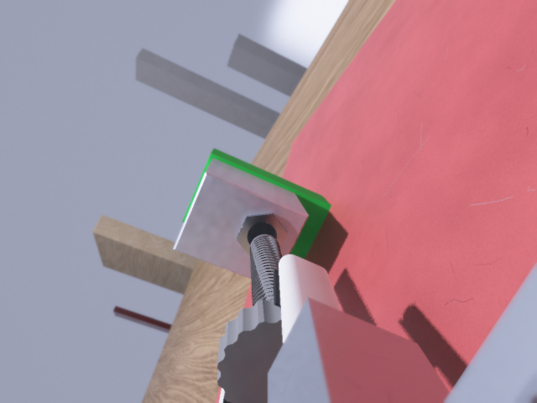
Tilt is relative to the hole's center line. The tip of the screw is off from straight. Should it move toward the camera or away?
away
